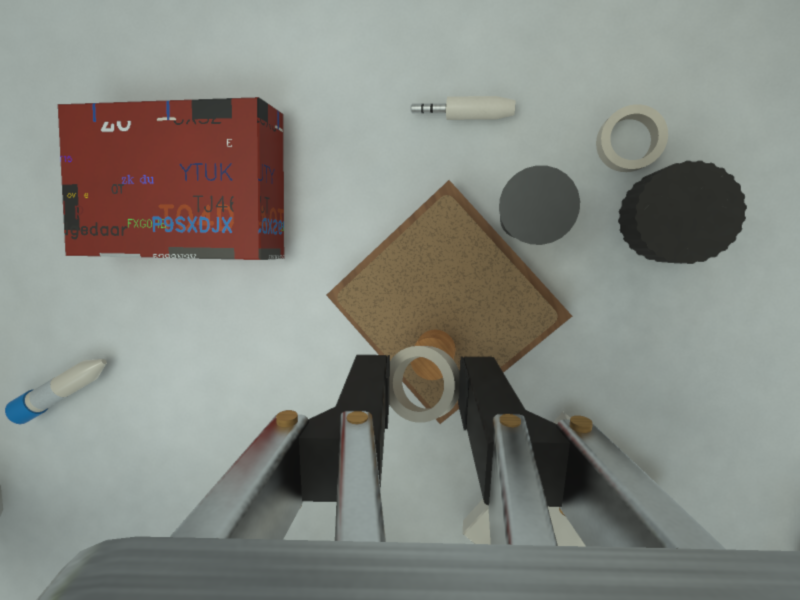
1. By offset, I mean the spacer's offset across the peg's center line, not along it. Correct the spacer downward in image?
No

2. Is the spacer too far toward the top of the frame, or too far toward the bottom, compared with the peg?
Too far toward the bottom

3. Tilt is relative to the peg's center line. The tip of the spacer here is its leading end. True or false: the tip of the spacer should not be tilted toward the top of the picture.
False

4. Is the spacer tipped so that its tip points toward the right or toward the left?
Its tip points toward the right.

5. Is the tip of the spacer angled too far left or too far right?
Too far right

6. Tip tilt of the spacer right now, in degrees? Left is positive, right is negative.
-13.1°
